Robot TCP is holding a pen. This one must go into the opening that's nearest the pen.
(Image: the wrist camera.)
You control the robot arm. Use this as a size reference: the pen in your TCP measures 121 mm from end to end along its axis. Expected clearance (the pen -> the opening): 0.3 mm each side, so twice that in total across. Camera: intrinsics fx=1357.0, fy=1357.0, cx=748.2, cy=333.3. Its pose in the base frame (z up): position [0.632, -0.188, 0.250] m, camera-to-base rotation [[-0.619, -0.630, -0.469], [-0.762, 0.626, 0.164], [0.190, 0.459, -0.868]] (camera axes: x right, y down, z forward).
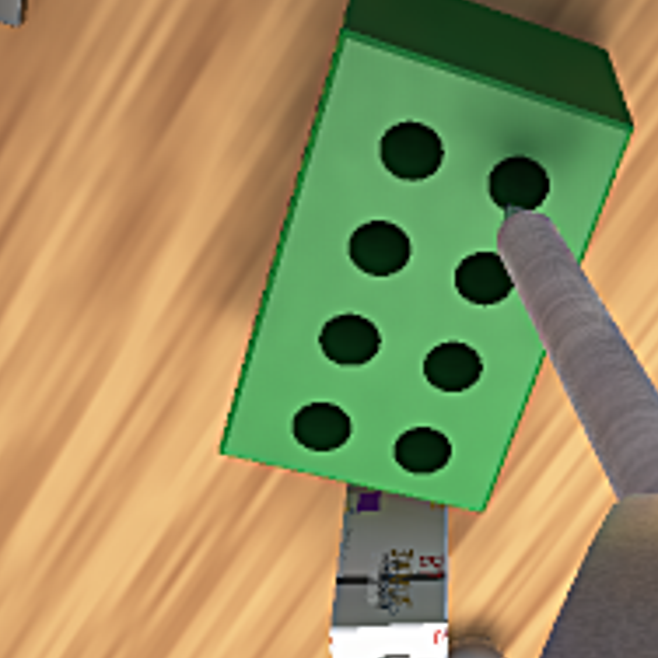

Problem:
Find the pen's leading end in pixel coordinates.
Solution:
(508, 205)
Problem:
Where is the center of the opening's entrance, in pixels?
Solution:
(518, 185)
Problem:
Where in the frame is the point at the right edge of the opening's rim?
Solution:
(549, 182)
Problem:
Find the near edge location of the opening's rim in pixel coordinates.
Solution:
(515, 156)
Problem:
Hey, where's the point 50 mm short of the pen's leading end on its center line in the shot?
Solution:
(575, 327)
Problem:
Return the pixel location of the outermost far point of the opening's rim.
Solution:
(521, 213)
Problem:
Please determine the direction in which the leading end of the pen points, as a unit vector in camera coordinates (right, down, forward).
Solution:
[-0.32, -0.39, 0.86]
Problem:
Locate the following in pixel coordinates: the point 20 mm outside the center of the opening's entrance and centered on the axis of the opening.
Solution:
(524, 234)
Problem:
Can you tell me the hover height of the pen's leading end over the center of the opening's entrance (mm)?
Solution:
1.9 mm
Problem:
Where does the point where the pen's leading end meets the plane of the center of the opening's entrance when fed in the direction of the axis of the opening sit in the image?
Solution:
(508, 201)
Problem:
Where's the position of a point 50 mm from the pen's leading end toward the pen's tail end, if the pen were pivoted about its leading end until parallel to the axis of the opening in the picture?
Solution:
(522, 355)
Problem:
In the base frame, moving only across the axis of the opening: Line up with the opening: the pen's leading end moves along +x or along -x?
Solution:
+x
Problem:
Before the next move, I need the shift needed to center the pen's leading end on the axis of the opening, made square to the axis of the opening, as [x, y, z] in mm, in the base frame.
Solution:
[0.9, -3.1, 0.0]
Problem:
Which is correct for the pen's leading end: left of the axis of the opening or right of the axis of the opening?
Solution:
Left
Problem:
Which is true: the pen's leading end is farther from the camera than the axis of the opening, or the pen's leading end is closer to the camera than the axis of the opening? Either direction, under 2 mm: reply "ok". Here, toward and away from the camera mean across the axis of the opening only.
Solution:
Farther
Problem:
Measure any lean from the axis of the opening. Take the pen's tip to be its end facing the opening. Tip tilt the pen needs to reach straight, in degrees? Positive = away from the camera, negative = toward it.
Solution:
-3°
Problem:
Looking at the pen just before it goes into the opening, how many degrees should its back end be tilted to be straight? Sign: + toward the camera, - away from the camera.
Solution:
-3°
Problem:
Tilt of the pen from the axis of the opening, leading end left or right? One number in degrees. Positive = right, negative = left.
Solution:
-8
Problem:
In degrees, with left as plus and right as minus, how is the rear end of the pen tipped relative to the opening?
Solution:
-8°
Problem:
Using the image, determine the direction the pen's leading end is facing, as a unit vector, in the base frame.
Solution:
[0.04, 0.14, -0.99]
